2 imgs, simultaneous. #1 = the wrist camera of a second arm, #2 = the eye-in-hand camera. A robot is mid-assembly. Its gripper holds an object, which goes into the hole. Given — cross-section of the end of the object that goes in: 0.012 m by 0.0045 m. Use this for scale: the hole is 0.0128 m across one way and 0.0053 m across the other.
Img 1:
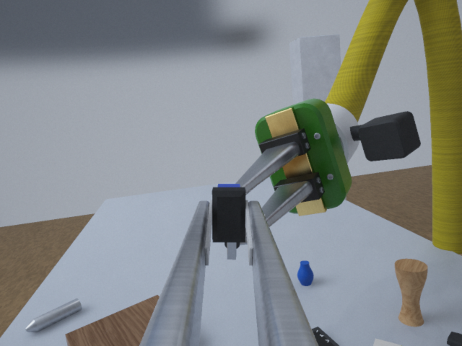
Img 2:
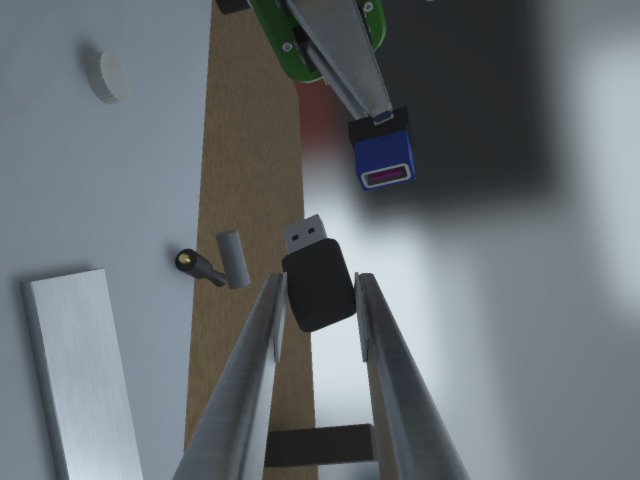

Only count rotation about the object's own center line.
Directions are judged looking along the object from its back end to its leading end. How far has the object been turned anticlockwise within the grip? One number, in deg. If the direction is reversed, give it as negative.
+22
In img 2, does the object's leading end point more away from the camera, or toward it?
Away
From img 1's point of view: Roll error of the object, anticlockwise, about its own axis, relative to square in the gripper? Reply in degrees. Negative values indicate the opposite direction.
-22
